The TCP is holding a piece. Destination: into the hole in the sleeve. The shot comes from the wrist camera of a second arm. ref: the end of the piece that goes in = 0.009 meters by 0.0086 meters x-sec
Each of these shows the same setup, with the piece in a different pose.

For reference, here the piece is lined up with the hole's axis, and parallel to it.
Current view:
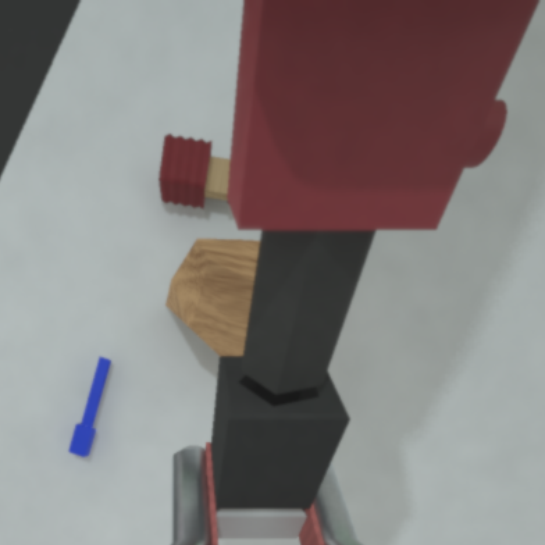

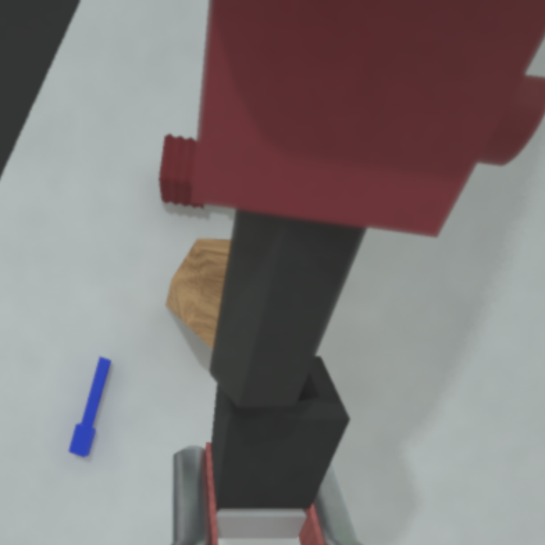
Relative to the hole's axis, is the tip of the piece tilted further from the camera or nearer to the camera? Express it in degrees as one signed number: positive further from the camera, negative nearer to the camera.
1
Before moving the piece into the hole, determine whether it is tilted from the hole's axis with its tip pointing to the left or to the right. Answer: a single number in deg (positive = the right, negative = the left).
-5
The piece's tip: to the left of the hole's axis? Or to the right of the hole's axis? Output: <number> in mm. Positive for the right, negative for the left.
-2.5
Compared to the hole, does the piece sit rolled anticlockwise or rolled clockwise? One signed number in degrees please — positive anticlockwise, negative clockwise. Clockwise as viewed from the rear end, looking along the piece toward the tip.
-9
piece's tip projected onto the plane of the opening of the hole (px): (250, 412)

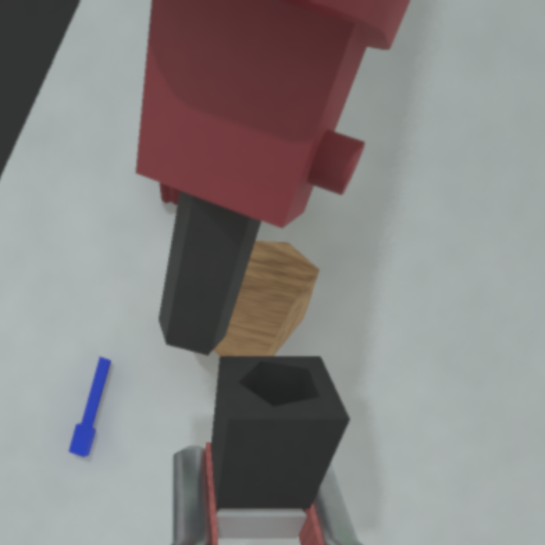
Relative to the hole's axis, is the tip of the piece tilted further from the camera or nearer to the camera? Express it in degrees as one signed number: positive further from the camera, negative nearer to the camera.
-2
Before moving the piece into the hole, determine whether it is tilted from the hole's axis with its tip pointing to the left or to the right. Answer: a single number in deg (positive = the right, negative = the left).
-11
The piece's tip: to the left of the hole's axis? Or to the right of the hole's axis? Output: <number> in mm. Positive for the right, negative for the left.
-11.5
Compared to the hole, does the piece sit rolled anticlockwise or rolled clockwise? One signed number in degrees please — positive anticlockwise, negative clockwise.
-25
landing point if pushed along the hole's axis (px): (189, 344)
